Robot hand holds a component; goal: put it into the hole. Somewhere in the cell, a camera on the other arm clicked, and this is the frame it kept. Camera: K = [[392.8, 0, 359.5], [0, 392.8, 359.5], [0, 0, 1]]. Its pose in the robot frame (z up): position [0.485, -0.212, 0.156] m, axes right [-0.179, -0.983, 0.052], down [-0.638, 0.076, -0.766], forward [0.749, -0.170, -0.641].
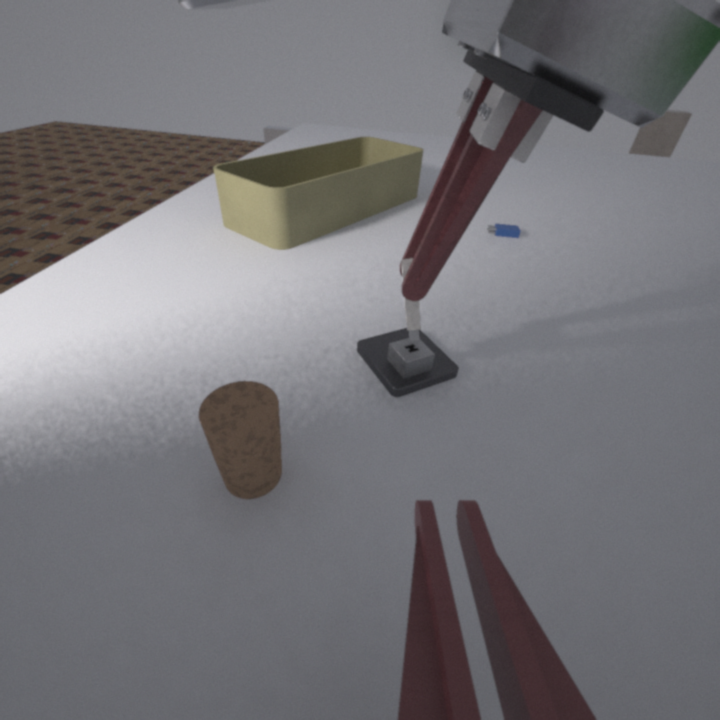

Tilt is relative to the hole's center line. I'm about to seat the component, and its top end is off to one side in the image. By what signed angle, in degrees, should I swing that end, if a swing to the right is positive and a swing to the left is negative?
11.5°

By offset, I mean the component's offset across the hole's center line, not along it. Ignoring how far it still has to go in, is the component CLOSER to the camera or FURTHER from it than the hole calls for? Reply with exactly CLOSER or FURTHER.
FURTHER

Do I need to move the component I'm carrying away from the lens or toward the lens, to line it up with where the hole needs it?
I need to move it toward the lens.

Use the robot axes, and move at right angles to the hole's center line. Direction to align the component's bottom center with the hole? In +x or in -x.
-x

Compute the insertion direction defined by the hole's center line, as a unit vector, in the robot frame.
[0.00, 0.00, -1.00]

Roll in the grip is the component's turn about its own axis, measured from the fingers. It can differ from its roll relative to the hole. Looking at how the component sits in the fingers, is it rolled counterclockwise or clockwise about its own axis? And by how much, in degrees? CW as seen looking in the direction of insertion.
Can't tell exactly from this view: somewhere between 32.0° clockwise and 9.0° counterclockwise. I'd look again from closer, or from another side.

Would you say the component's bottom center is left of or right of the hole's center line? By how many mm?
right, 0.5 mm

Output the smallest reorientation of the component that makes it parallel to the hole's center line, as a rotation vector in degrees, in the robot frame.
[10, -5, 0]

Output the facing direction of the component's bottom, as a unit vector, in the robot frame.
[-0.09, -0.18, -0.98]

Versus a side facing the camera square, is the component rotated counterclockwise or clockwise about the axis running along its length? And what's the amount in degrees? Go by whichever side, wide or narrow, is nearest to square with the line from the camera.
Hard to tell from this view: probably between 17.0° clockwise and 23.0° counterclockwise. A closer look or another angle would help.

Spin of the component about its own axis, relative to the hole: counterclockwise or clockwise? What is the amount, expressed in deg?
Unclear from this view: probably between 43.0° clockwise and 2.0° clockwise. A closer look or another angle would help.
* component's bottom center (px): (414, 338)
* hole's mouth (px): (411, 348)
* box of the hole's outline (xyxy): [404, 344, 418, 352]
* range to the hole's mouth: 22.6 cm
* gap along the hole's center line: 2.7 mm
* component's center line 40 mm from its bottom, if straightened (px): (425, 276)
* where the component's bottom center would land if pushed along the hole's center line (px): (413, 342)
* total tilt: 11.6°
